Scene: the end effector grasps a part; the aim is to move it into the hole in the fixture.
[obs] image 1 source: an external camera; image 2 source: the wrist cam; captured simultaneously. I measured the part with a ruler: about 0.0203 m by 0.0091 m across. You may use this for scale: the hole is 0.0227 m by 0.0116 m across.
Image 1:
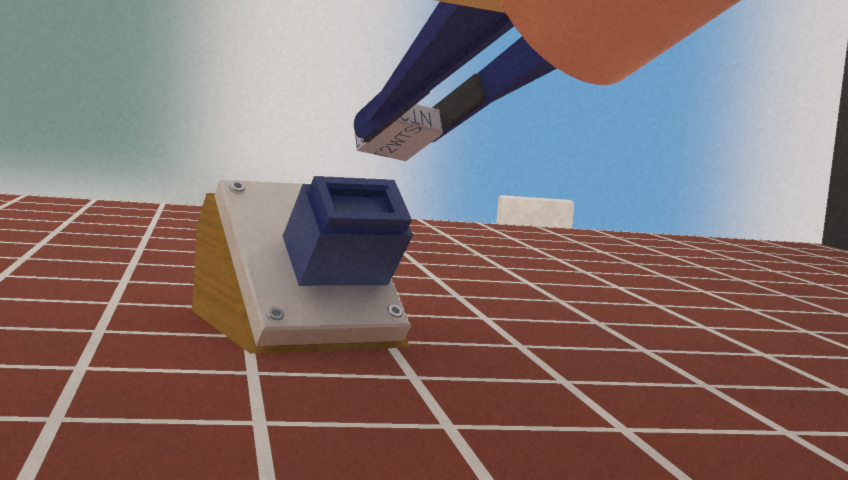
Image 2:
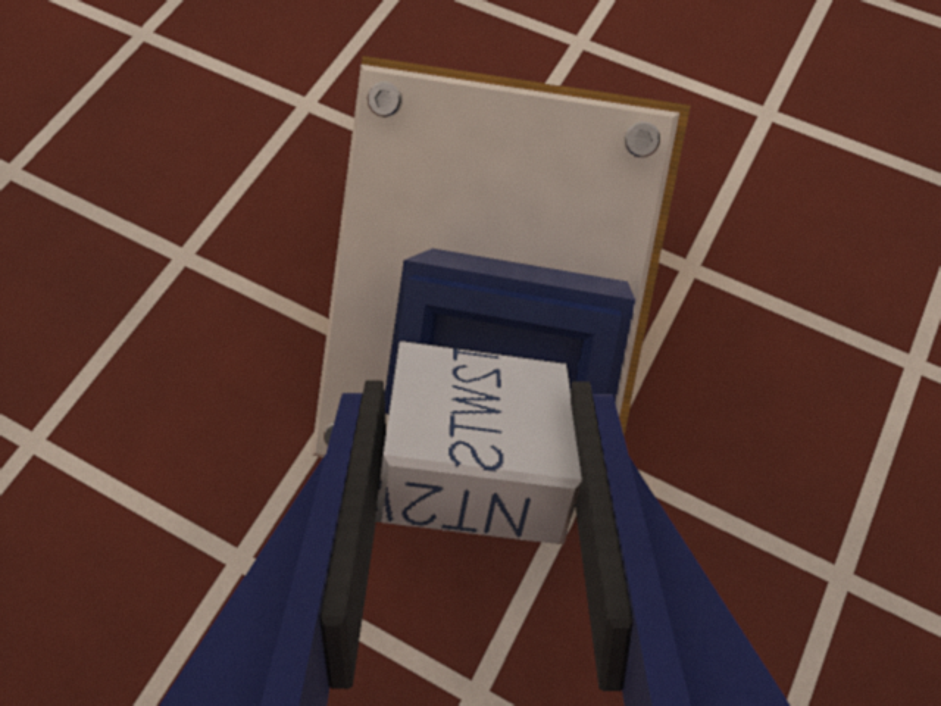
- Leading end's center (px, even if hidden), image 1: (379, 145)
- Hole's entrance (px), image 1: (363, 197)
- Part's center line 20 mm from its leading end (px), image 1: (412, 118)
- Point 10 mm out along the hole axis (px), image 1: (372, 177)
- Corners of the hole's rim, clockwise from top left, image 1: (329, 185), (387, 187), (396, 210), (338, 208)
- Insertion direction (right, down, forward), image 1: [-0.35, 0.69, 0.63]
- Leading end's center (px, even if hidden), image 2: (477, 380)
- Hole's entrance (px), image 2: (501, 365)
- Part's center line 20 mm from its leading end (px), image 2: (476, 488)
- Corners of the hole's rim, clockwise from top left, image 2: (432, 314), (583, 341), (569, 416), (421, 389)
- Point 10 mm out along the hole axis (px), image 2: (494, 379)
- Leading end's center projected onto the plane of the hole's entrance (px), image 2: (495, 348)
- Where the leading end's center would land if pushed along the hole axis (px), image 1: (358, 193)

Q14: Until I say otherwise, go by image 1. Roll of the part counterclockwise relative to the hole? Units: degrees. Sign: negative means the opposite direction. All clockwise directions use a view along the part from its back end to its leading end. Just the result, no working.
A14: -1

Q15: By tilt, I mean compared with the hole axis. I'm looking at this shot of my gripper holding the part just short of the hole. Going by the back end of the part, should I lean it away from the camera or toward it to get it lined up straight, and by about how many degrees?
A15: Away from the camera, 13°

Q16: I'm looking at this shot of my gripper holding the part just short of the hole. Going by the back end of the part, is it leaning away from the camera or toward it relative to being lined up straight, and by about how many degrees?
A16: Toward the camera, 13°

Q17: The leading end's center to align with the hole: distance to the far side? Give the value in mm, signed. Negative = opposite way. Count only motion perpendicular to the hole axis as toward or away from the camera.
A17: -1.4

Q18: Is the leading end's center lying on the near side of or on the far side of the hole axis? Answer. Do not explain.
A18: Far side

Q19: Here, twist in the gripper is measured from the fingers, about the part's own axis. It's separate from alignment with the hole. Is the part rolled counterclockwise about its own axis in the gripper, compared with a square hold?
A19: No

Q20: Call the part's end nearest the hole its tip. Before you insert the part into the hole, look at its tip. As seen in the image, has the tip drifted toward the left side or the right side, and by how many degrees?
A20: The left side, 19 degrees

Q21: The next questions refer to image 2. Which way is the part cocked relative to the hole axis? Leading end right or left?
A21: Left

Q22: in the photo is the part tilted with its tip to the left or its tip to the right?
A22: left
